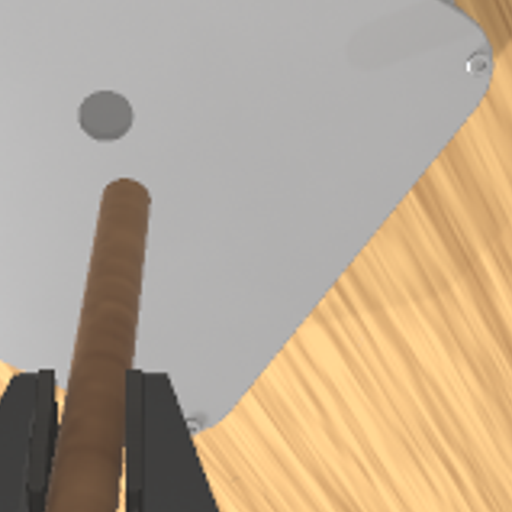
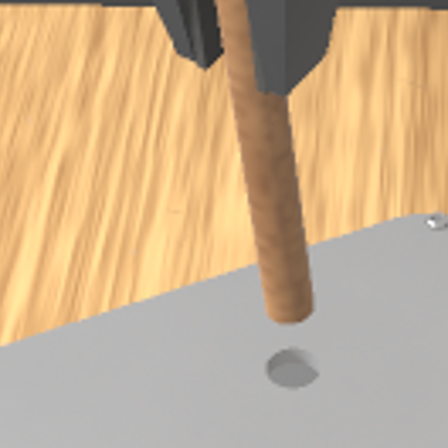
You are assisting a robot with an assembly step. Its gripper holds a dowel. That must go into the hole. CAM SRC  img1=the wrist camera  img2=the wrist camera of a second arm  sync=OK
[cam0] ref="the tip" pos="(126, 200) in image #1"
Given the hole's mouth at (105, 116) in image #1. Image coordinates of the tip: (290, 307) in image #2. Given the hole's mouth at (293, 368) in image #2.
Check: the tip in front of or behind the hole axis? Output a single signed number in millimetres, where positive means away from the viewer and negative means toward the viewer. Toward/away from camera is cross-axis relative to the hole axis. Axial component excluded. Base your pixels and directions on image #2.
-6.6
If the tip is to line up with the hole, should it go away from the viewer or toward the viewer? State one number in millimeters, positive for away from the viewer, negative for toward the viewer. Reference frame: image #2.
6.6
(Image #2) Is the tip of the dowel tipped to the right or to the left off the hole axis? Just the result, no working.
Right
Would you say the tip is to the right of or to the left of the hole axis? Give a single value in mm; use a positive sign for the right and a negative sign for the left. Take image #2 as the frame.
-0.2
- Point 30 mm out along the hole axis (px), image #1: (101, 195)
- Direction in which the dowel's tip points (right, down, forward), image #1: [0.08, -0.56, 0.83]
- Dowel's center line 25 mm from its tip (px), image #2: (273, 191)
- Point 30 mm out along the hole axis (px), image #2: (289, 242)
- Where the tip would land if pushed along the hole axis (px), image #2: (293, 395)
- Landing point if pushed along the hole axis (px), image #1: (126, 143)
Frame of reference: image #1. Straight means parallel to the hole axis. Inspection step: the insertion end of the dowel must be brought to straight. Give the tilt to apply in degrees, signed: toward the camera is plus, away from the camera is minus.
-3°
